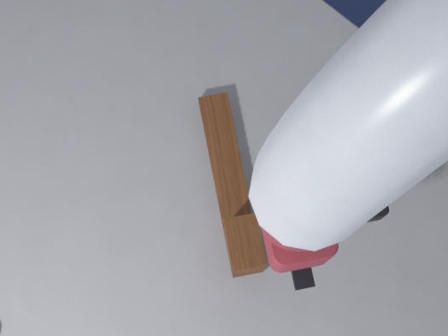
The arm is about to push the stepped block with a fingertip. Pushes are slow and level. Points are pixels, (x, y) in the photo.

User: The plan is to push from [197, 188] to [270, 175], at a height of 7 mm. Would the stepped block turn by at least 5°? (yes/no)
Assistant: yes
